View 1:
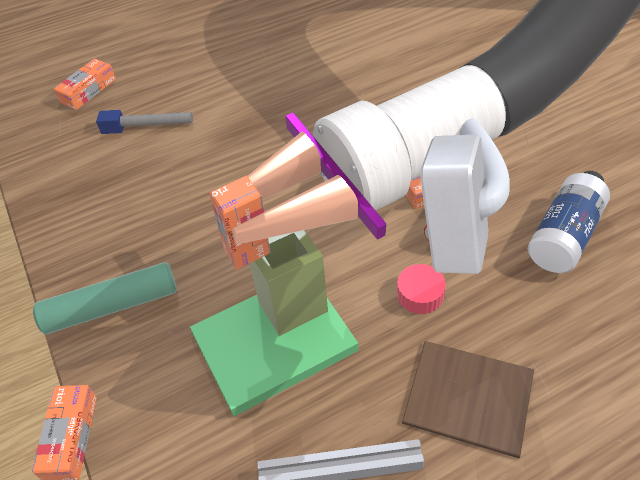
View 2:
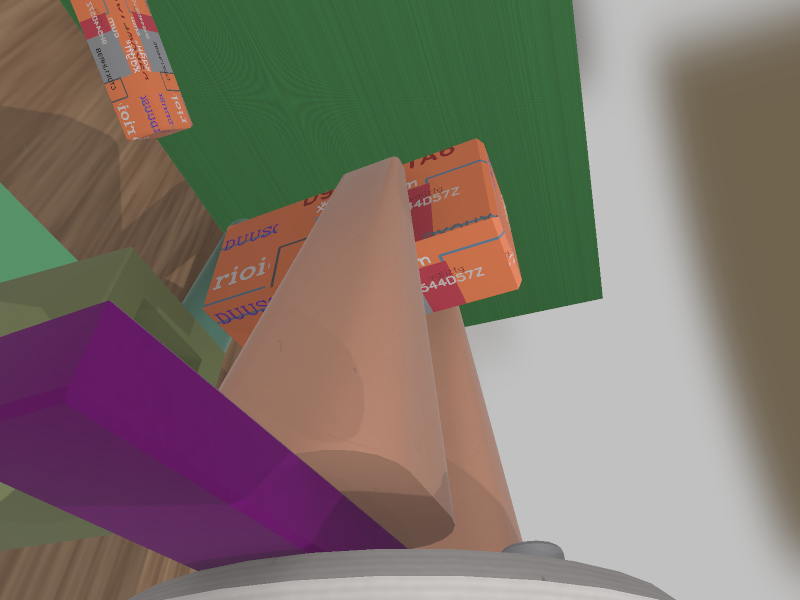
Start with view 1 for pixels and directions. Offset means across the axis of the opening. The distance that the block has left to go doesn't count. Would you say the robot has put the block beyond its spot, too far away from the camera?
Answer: No
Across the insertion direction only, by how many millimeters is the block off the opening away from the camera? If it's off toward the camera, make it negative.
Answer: -3.3 mm
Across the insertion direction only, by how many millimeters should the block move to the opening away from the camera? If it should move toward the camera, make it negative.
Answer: +3.3 mm
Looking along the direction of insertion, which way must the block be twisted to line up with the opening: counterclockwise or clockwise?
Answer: clockwise
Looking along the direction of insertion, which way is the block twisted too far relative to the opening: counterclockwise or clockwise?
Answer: counterclockwise
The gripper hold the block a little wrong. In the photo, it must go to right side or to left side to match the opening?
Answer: Right side
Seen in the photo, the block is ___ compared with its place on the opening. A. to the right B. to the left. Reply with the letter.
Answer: B
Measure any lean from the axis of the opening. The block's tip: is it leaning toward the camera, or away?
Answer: away
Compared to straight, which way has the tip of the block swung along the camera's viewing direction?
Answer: Away from the camera
